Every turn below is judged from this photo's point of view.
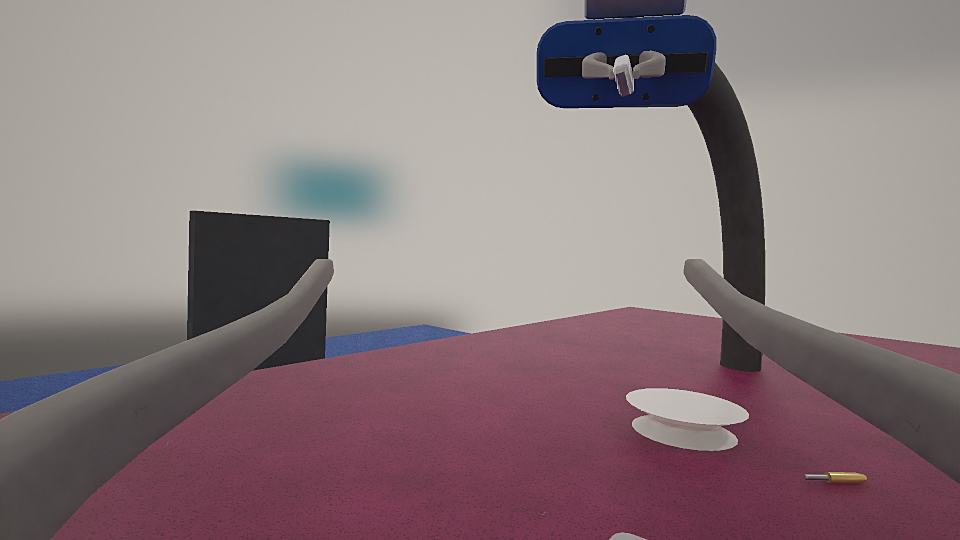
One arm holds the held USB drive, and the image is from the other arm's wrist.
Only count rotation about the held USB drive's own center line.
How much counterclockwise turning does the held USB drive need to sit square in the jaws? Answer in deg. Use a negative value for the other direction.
-18.0
